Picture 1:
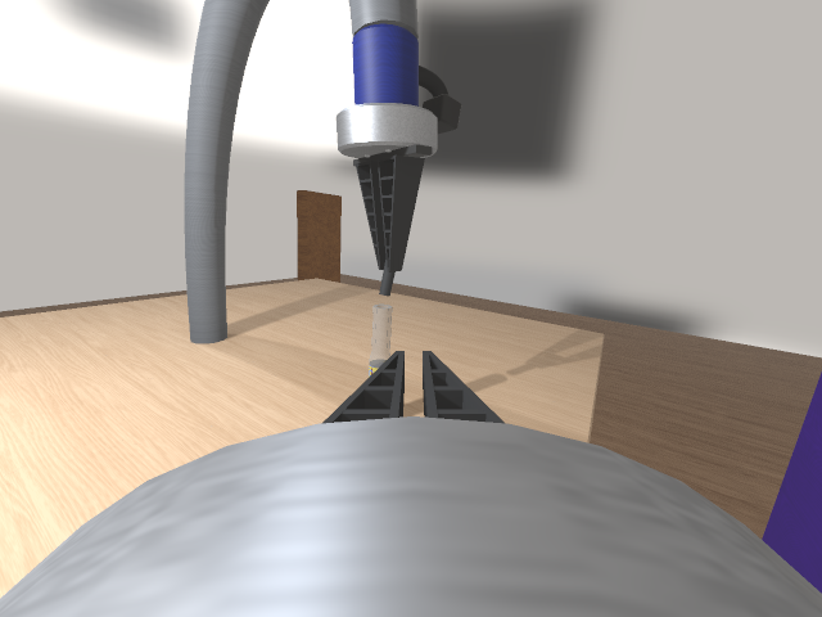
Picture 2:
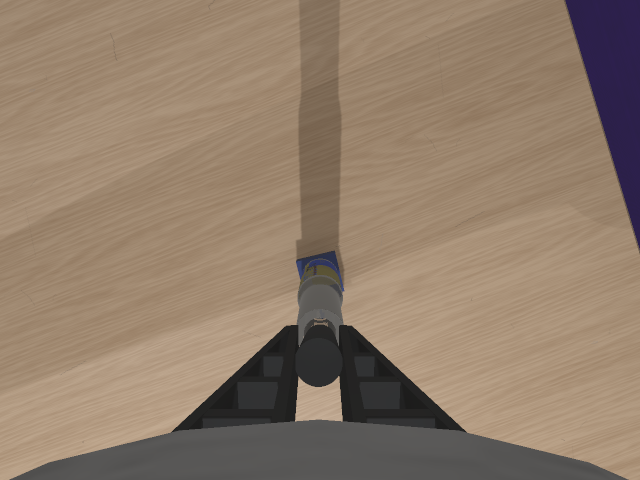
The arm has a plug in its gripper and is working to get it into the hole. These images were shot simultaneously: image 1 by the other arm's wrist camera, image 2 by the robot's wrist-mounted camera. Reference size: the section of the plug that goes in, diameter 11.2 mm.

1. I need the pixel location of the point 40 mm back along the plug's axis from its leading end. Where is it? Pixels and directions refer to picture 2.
(318, 359)
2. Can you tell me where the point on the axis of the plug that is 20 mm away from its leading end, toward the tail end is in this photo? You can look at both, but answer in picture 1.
(388, 274)
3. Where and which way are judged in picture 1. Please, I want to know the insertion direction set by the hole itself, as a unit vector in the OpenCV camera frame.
[-0.07, 0.97, 0.21]
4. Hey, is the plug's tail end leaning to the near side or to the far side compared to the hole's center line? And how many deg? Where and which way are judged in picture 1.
Far side, 6°
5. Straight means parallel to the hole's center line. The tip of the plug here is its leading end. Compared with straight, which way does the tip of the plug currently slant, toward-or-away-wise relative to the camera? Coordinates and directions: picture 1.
Toward the camera
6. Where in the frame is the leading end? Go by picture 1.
(384, 295)
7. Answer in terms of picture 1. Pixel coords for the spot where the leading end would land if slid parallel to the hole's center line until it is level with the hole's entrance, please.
(383, 306)
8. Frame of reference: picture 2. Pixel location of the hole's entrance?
(320, 333)
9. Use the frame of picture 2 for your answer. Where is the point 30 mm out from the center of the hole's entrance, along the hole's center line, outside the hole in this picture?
(319, 363)
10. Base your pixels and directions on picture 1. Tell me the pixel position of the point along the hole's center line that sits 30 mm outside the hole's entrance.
(384, 275)
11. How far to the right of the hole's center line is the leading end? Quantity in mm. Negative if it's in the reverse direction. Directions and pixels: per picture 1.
1.0
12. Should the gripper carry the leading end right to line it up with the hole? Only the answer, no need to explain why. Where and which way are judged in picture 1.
No
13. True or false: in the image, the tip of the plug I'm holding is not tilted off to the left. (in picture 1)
False
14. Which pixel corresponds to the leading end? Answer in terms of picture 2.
(320, 339)
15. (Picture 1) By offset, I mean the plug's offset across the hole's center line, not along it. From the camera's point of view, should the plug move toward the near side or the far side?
Toward the near side.
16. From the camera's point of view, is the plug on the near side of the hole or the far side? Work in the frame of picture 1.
The far side.
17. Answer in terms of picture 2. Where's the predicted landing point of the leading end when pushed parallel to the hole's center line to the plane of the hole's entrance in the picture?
(320, 330)
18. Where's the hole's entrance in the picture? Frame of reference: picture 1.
(382, 306)
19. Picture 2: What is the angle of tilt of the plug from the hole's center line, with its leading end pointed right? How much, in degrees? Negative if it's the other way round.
1
